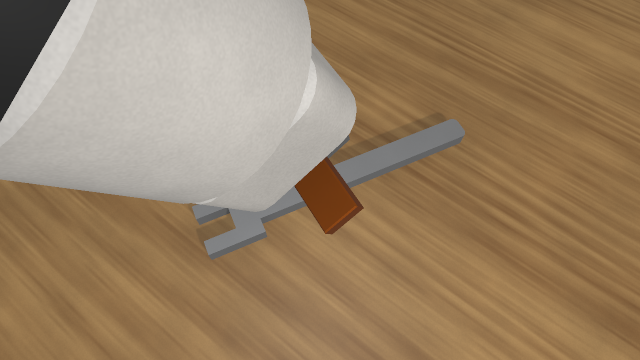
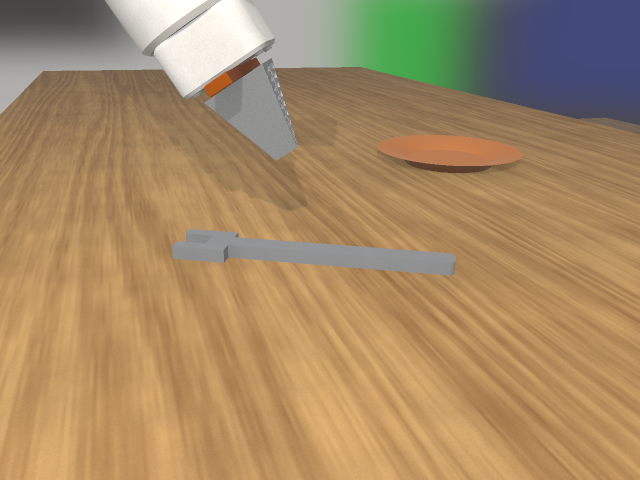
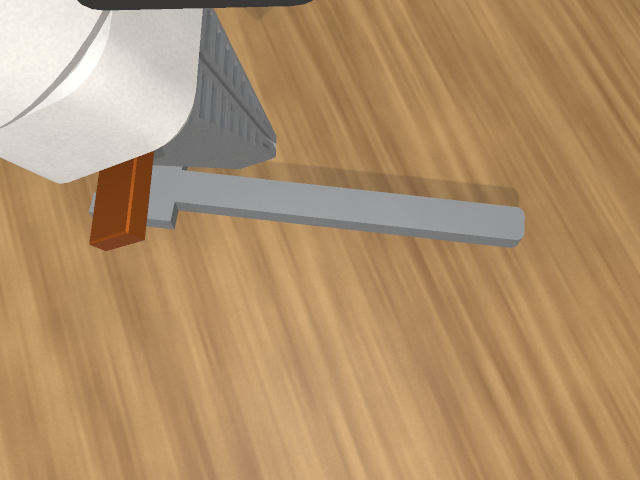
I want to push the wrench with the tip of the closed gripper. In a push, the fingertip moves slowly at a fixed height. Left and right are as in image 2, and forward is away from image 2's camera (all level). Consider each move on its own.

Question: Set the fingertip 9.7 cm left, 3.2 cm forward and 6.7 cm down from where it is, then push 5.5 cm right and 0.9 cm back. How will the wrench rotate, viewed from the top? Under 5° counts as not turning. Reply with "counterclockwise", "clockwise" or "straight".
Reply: straight

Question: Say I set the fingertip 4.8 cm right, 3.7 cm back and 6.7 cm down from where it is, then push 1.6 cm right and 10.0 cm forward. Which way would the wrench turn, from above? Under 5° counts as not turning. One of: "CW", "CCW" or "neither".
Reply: CCW

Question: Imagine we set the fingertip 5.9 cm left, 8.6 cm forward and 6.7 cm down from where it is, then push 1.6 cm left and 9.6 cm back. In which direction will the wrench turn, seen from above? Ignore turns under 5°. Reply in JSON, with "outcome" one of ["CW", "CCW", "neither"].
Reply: {"outcome": "CCW"}

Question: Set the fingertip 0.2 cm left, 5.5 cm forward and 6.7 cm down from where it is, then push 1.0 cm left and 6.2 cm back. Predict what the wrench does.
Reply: It slides, and turns counterclockwise by about 25° (seen from above).

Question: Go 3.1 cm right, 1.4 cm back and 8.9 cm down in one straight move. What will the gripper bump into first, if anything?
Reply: The table

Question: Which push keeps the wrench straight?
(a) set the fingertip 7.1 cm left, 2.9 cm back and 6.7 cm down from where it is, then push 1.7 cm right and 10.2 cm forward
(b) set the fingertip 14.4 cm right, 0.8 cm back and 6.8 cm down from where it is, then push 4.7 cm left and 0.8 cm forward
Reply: (b)

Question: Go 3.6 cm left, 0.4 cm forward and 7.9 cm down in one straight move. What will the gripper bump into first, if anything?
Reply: The wrench

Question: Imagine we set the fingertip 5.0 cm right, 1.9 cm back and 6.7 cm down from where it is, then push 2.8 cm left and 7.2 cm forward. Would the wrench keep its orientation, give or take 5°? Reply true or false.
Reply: false

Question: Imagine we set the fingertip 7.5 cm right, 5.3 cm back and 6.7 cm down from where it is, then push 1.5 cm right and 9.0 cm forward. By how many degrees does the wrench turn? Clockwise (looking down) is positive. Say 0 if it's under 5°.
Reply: -25
